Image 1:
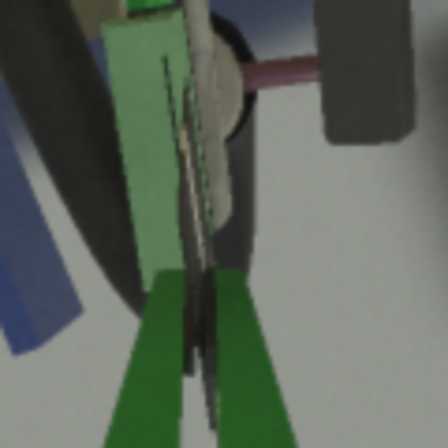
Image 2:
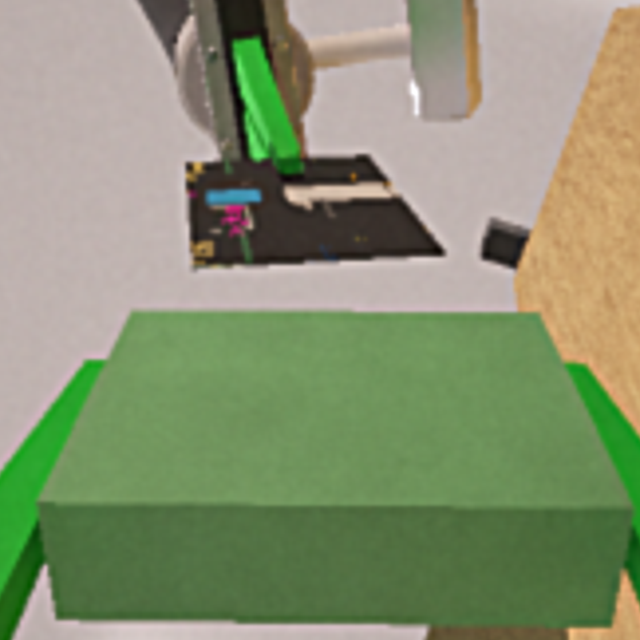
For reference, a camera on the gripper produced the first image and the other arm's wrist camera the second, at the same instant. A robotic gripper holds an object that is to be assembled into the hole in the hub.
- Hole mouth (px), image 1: (178, 154)
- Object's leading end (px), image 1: (200, 179)
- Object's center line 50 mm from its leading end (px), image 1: (200, 265)
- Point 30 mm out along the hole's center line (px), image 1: (173, 175)
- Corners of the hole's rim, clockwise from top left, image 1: (162, 59), (167, 58), (192, 242), (188, 243)
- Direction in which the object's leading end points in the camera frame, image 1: [0.01, -0.48, 0.88]
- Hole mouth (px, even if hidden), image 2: (339, 328)
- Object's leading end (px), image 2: (321, 261)
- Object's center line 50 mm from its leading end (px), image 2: (292, 194)
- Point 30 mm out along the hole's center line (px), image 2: (339, 271)
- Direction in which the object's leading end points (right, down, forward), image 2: [0.14, 0.44, -0.89]
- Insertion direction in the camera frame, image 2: [-0.02, 0.45, -0.89]
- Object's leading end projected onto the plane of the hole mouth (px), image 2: (319, 298)
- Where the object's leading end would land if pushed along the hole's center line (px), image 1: (201, 165)
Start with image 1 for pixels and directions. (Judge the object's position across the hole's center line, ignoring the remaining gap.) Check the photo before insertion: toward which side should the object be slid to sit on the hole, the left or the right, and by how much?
The left, 7 mm
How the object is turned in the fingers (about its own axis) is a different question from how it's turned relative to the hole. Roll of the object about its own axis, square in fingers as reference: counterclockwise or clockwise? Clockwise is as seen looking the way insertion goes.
Counterclockwise
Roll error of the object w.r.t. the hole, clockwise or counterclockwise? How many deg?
0°
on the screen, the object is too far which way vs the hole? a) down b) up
a
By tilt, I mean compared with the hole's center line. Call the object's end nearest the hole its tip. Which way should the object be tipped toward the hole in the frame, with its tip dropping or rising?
dropping
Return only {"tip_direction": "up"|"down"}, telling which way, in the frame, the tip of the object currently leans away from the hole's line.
{"tip_direction": "up"}
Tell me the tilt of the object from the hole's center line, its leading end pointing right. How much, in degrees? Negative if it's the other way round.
-1
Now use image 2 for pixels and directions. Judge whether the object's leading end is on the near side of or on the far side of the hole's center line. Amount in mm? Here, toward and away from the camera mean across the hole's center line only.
Near side, 6 mm
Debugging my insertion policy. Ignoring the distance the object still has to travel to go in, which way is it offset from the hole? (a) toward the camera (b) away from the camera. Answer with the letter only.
a
